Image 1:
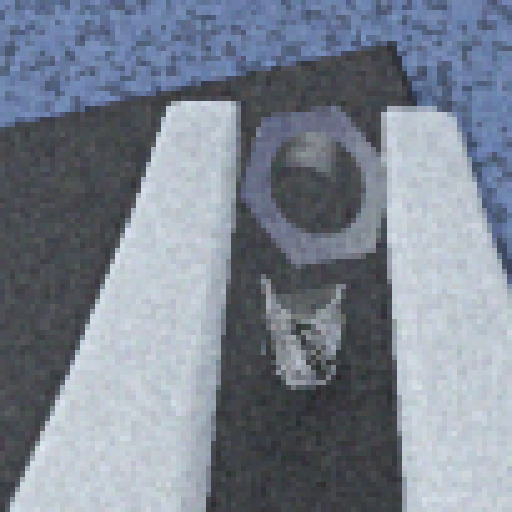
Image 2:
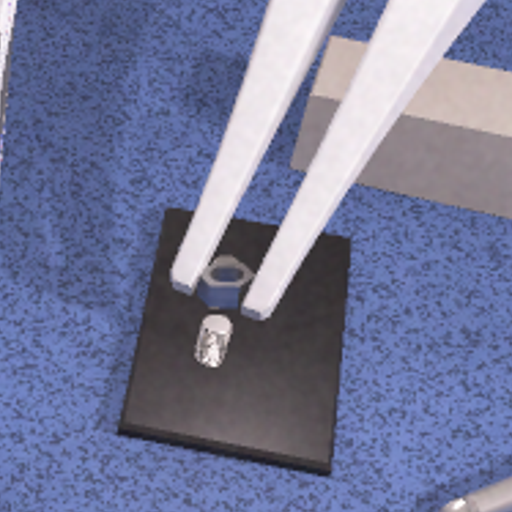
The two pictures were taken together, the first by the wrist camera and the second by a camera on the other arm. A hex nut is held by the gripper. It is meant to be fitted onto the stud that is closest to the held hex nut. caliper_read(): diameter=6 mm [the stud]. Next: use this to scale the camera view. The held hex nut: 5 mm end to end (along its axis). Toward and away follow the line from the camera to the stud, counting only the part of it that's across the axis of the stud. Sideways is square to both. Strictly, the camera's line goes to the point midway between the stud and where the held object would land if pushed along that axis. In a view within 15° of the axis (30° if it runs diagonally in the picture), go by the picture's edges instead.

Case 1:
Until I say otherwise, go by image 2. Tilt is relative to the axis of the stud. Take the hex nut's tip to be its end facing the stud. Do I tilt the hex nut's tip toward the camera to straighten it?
No.

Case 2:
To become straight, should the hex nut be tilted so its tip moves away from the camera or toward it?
It should be tilted so its tip moves away from the camera.
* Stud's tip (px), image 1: (303, 276)
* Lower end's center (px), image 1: (301, 215)
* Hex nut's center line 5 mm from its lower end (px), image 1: (317, 183)
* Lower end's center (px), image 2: (225, 296)
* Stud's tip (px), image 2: (217, 323)
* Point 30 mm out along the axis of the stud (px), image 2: (247, 208)
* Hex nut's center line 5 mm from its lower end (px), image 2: (226, 274)
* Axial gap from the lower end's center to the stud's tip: 7 mm
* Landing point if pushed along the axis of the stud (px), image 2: (218, 323)
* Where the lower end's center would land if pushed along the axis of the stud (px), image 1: (300, 276)

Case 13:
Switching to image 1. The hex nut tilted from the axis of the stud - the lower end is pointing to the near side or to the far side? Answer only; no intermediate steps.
Far side

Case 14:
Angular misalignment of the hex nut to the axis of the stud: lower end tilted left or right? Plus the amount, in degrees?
Left, 12°

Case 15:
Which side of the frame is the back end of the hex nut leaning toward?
Right
